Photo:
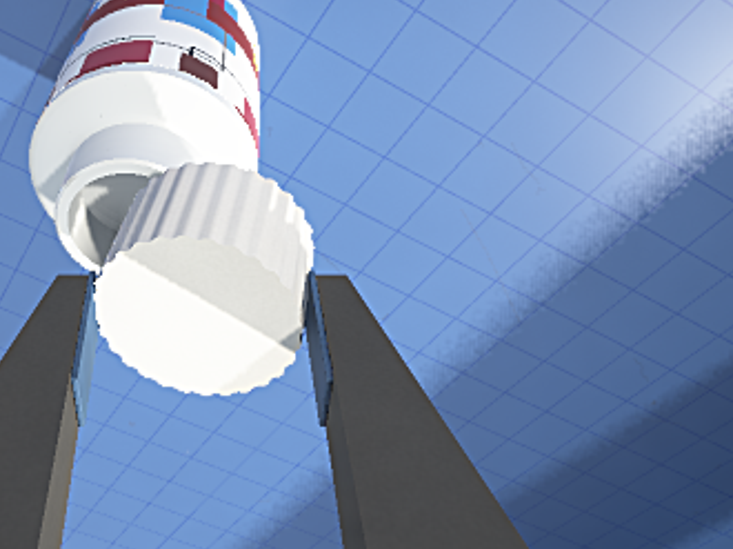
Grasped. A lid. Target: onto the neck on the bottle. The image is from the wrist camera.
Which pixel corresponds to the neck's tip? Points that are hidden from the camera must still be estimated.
[131, 227]
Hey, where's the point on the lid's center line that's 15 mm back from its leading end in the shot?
[203, 295]
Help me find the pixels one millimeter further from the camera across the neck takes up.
4.1
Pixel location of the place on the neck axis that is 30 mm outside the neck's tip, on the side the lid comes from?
[107, 339]
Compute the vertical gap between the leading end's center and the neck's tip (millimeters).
5.2
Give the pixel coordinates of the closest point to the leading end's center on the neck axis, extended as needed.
[127, 244]
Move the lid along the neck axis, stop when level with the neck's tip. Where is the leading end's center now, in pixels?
[219, 225]
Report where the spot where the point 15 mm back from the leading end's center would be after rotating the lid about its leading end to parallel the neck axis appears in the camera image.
[214, 297]
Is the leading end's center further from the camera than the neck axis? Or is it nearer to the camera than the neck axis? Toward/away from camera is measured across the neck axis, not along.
nearer
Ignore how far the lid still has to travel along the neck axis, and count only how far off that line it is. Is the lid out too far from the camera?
No
